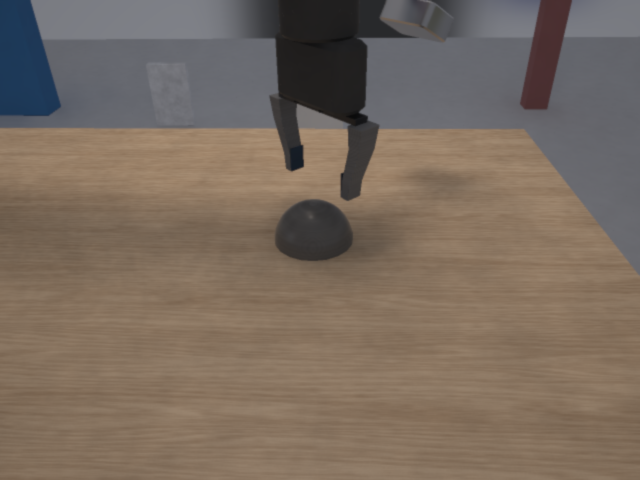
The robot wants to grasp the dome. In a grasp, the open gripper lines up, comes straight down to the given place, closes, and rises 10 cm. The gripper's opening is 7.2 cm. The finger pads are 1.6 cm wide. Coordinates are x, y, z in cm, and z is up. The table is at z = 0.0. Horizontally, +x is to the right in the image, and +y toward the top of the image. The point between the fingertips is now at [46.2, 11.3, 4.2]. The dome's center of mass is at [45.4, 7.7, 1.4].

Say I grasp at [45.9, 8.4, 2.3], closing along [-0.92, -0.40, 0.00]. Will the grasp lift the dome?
No
